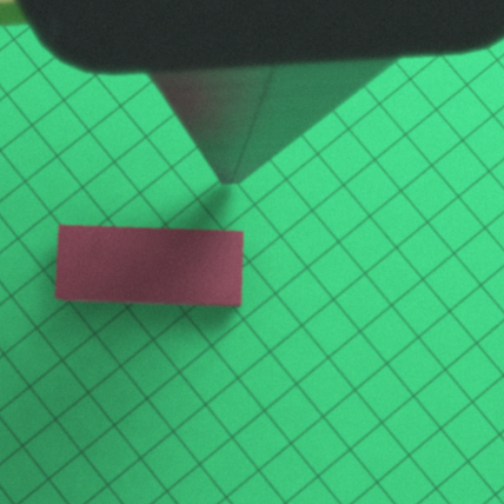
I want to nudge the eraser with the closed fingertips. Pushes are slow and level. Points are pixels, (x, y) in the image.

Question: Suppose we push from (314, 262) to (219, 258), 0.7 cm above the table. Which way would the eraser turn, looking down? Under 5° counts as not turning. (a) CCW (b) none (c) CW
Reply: b
